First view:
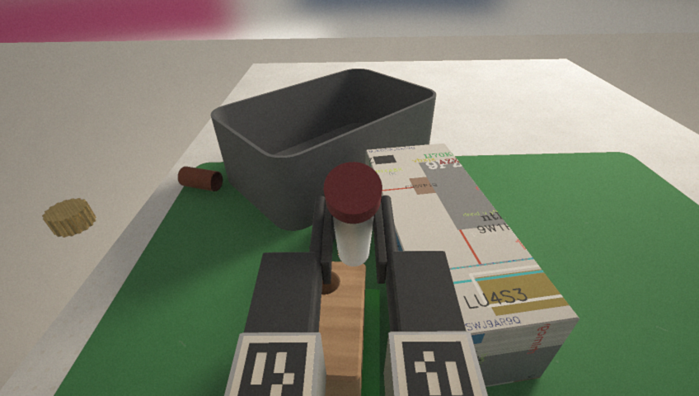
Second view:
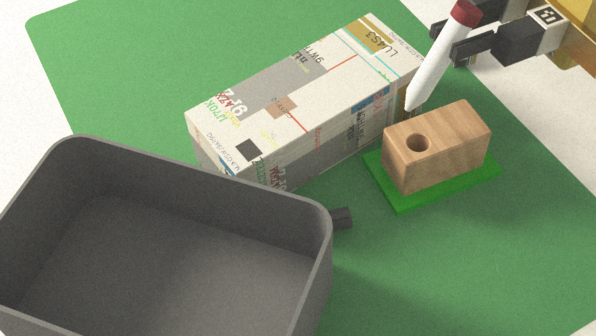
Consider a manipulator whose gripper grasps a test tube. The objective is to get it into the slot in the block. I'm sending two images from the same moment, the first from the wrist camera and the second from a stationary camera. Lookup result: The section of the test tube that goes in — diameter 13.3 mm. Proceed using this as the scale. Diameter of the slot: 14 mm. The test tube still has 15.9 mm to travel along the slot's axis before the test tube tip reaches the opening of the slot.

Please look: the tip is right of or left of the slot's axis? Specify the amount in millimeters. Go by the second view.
9.4 mm left
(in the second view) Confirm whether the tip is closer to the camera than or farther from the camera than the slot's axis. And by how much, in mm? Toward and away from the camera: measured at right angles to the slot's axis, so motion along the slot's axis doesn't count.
10.7 mm farther
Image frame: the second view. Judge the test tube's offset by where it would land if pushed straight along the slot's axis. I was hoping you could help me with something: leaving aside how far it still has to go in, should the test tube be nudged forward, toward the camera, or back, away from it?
forward
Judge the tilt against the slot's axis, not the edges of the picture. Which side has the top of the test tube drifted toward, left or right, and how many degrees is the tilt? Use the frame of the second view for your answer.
Right, 21°
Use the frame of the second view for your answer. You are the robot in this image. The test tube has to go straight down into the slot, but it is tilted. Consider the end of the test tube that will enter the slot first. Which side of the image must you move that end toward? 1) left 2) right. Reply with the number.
2
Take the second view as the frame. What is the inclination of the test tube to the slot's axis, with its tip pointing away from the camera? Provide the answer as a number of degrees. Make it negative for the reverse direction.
-18
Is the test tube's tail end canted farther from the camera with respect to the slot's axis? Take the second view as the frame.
yes
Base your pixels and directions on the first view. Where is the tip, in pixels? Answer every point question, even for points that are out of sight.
x=353, y=258
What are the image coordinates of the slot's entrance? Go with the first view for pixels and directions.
x=324, y=282
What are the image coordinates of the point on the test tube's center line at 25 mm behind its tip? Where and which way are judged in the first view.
x=353, y=241
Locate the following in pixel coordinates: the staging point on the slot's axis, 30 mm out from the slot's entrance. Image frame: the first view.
x=320, y=237
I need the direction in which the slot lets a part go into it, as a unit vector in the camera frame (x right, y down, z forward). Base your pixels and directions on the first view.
[0.02, 0.80, 0.61]
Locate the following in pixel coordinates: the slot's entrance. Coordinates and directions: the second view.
x=418, y=142
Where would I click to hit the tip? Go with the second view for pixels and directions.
x=407, y=109
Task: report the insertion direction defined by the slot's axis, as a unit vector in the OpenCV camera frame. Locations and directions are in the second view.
[0.04, 0.59, 0.80]
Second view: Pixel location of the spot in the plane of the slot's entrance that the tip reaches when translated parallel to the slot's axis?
x=404, y=126
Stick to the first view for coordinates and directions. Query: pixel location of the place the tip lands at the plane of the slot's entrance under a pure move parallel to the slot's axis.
x=353, y=281
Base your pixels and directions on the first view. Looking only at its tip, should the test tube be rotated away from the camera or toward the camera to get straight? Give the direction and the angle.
Toward the camera, 27°
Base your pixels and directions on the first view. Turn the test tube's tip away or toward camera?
toward
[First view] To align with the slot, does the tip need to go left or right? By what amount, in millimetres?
14.3 mm left
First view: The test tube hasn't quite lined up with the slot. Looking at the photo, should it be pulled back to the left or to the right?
It should be pulled back to the left.
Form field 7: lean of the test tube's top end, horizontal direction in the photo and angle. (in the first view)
Left, 2°
